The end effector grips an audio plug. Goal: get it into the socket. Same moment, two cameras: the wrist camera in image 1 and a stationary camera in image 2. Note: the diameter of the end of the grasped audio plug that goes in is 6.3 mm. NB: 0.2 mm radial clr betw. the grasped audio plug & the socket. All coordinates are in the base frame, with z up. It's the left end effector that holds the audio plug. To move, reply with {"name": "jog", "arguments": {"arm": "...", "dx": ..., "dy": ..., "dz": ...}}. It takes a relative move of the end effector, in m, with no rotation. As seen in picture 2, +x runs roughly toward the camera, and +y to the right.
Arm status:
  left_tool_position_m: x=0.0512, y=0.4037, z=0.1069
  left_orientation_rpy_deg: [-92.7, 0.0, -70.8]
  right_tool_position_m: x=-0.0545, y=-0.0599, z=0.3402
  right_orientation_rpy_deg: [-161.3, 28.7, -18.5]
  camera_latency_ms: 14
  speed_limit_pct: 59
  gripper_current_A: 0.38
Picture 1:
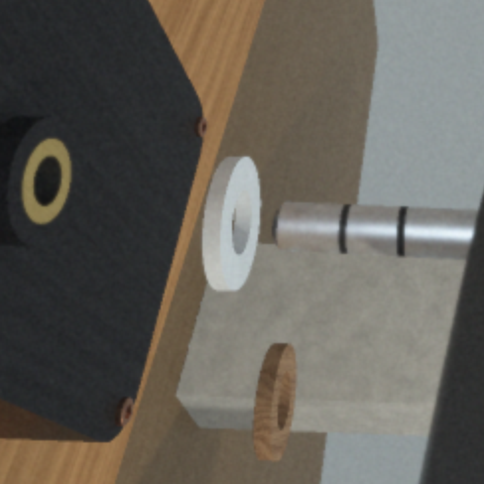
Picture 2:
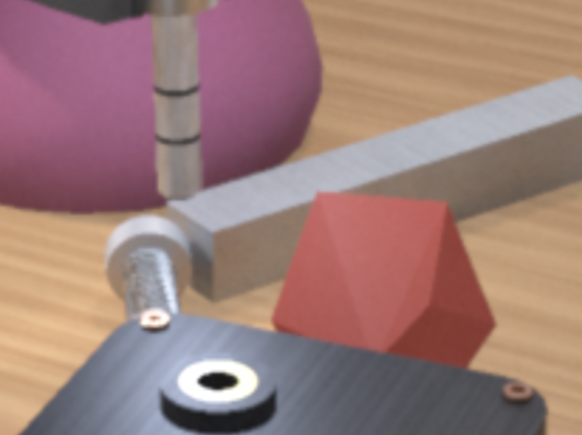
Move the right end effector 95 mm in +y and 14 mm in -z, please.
{"name": "jog", "arguments": {"arm": "right", "dx": 0.0000, "dy": 0.0950, "dz": -0.0140}}
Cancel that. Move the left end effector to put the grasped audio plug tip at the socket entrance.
{"name": "jog", "arguments": {"arm": "left", "dx": -0.0002, "dy": 0.0053, "dz": -0.0317}}
